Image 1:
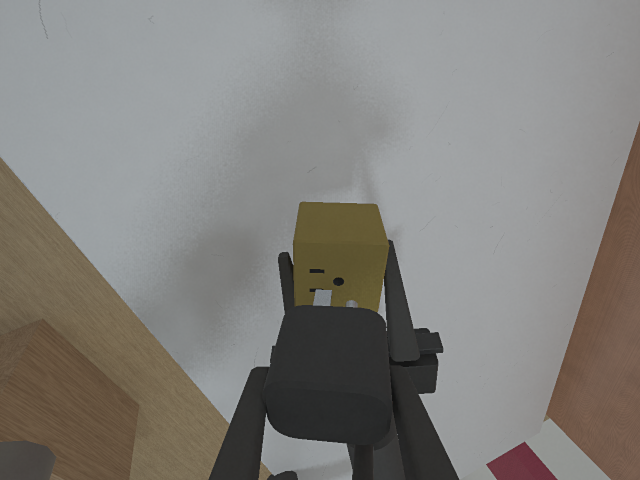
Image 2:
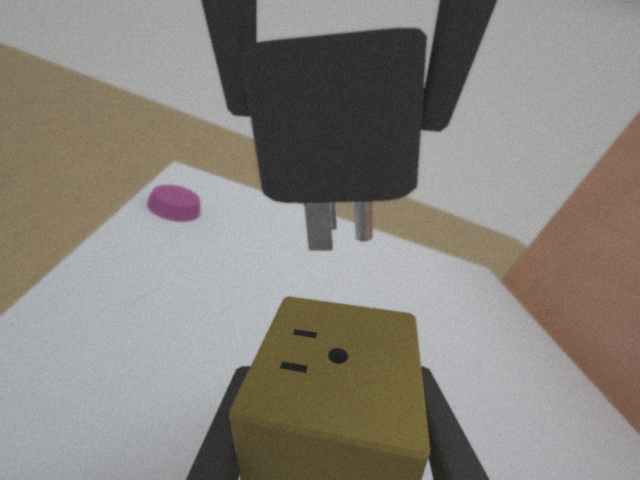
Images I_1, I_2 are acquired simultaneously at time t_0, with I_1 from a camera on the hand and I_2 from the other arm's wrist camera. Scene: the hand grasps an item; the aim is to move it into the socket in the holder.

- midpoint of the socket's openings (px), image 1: [326, 281]
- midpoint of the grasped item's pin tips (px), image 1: [337, 303]
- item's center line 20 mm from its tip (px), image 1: [333, 342]
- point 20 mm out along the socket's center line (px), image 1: [326, 310]
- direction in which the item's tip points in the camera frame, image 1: [0.11, -0.54, 0.83]
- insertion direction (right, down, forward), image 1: [0.02, -0.55, 0.84]
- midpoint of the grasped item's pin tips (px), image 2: [342, 239]
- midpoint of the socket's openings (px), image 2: [317, 352]
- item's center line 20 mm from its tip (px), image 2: [339, 166]
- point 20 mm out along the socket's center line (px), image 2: [318, 294]
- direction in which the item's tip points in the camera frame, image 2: [0.07, 0.89, 0.44]
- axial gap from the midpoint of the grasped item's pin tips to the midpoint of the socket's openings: 29.4 mm
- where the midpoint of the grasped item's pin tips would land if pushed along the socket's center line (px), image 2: [337, 321]
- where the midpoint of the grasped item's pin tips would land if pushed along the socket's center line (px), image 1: [335, 259]
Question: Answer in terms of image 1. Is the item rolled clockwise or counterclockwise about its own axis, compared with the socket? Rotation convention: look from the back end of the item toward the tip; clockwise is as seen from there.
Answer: counterclockwise
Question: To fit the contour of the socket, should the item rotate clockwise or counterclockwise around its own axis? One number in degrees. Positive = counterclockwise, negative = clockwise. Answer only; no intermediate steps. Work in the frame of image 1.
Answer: -3.7
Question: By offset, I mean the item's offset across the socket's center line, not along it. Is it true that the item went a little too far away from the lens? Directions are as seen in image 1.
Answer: No
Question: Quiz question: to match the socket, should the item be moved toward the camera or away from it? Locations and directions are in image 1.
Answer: Away from it
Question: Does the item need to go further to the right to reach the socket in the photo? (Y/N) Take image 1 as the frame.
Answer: N
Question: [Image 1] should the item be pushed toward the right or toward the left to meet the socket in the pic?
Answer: toward the left
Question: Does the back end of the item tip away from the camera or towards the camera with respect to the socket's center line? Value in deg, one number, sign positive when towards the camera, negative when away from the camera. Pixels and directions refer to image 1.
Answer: 0.3
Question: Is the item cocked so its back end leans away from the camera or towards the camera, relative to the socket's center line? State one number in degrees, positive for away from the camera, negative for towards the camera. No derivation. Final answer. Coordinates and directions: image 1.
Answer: -0.3
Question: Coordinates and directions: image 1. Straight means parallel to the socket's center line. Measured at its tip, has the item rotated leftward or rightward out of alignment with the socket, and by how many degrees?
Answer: Rightward, 5.3°
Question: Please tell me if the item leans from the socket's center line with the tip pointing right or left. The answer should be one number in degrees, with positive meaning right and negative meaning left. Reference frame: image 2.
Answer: 5.2
